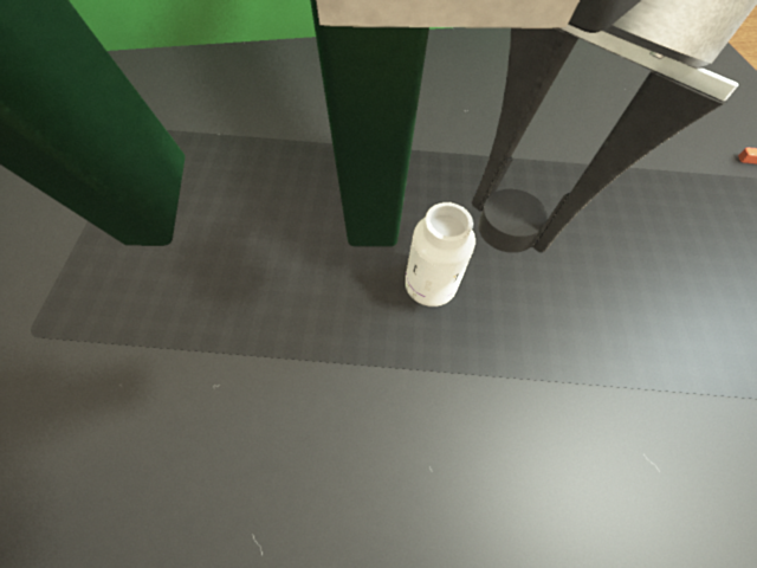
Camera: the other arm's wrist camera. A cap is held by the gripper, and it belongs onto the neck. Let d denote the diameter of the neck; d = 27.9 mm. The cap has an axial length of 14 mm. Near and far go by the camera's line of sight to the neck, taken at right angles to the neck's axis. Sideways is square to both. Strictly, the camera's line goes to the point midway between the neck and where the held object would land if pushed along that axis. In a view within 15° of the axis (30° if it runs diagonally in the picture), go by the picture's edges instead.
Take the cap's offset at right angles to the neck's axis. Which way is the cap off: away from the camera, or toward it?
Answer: toward
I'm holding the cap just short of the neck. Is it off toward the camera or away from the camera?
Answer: It's off toward the camera.
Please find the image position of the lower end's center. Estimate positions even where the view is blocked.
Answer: (507, 229)
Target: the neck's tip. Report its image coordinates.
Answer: (449, 220)
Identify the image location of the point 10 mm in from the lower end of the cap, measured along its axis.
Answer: (513, 216)
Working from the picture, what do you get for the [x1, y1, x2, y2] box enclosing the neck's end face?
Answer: [426, 203, 472, 239]
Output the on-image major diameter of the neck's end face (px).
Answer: 46
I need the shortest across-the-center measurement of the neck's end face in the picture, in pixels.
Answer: 36
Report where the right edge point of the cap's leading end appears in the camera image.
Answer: (537, 238)
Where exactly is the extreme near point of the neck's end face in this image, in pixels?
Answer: (441, 237)
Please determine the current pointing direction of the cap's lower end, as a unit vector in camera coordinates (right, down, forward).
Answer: [0.00, 0.52, 0.85]
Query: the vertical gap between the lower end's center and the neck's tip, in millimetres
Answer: 13.6
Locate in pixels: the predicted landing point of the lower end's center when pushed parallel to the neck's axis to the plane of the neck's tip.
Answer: (500, 243)
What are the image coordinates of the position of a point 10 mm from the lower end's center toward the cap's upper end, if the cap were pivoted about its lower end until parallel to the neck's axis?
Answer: (513, 217)
